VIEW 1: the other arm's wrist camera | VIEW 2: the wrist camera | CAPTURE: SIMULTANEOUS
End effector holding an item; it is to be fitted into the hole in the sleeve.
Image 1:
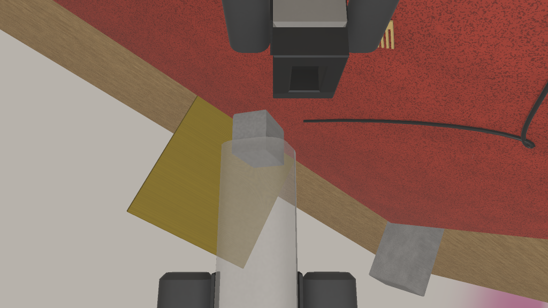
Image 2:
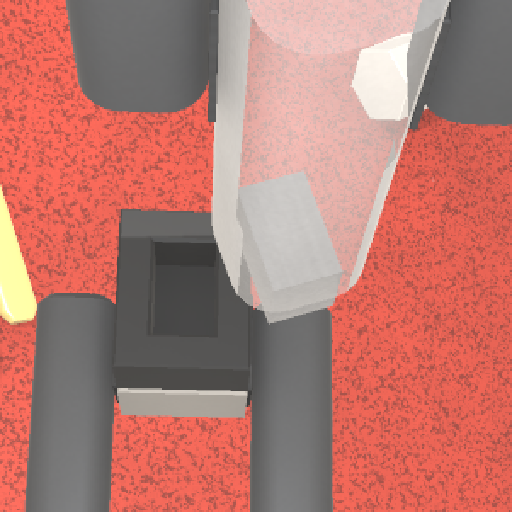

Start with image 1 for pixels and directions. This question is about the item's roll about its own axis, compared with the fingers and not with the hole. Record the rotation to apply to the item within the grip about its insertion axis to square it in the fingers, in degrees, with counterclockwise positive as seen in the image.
-19°
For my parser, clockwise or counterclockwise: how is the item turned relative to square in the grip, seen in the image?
counterclockwise
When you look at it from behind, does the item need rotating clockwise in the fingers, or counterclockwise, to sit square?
clockwise
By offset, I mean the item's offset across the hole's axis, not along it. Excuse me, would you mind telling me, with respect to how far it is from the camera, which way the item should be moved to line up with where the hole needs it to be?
Farther from the camera
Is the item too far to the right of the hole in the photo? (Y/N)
N
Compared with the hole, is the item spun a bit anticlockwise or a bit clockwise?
anticlockwise
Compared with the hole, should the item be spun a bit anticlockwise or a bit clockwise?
clockwise
